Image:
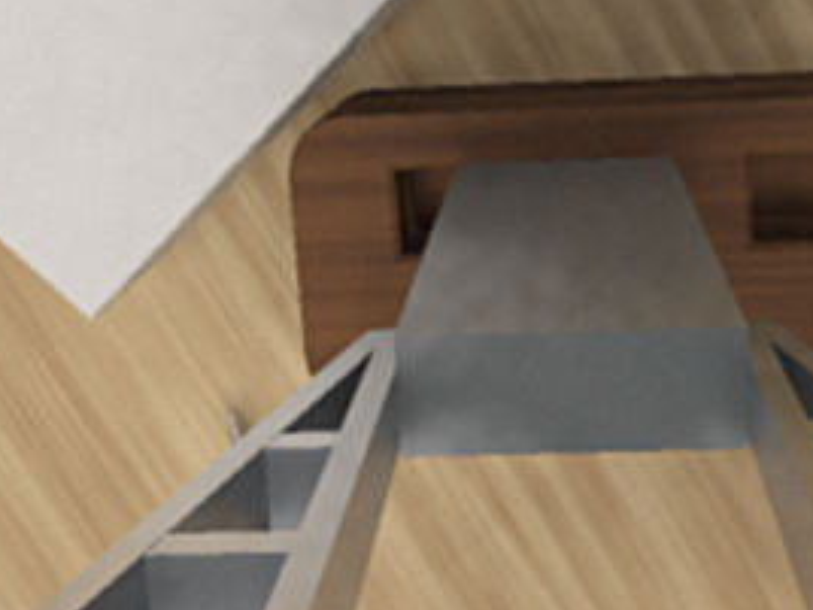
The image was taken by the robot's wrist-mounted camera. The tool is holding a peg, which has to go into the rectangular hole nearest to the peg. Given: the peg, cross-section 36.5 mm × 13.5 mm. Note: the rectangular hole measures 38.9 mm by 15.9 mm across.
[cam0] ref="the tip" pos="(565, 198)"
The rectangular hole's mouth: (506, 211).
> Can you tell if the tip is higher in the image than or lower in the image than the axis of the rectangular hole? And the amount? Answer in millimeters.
Higher, 3 mm
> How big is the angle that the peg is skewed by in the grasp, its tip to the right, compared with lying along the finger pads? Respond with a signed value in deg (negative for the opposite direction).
0
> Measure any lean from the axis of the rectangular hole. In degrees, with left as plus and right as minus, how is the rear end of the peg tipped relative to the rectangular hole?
-2°
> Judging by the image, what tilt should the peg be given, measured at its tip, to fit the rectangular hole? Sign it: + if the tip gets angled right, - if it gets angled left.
2°
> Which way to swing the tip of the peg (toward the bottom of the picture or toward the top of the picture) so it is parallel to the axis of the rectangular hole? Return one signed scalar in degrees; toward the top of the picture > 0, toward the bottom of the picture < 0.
1
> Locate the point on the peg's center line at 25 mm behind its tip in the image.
(567, 237)
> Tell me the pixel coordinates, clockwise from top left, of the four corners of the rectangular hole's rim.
(393, 171), (616, 162), (619, 250), (399, 258)
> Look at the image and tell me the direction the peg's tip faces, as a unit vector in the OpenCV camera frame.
[0.02, -0.19, 0.98]
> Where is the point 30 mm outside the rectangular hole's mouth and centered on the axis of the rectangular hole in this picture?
(493, 262)
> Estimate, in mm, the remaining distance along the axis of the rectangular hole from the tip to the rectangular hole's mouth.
3 mm
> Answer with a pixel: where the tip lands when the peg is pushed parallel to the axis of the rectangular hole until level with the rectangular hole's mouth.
(566, 193)
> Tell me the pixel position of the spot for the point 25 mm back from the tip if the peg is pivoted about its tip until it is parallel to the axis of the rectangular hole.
(562, 239)
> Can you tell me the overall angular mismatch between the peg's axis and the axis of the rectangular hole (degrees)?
2°
